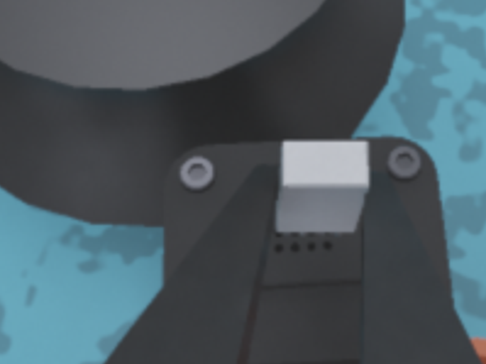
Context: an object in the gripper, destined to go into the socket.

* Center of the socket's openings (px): (302, 238)
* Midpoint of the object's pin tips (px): (312, 225)
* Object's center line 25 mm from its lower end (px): (324, 172)
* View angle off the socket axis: 21°
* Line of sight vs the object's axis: 16°
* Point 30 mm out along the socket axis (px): (302, 159)
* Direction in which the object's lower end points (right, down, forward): [-0.07, 0.50, 0.87]
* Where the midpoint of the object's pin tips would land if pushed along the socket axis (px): (312, 243)
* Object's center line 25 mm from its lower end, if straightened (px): (313, 155)

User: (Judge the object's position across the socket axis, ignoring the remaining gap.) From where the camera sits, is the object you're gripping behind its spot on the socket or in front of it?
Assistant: In front

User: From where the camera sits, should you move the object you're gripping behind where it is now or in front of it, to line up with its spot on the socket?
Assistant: Behind

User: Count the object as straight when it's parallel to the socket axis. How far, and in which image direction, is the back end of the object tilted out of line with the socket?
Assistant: 3° to the right

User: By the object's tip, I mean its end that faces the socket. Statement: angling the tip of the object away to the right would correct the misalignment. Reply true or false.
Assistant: true

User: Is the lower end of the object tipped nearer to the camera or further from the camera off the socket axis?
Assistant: Further

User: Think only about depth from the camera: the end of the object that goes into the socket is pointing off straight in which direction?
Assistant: Away from the camera

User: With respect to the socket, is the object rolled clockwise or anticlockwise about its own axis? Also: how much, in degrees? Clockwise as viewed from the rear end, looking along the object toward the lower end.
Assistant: Clockwise, 2°

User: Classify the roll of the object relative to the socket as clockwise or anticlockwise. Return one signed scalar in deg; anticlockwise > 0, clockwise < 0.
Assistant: -2

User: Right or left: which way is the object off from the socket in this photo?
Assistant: It's off to the right.

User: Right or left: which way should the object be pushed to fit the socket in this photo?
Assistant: It should be pushed to the left.
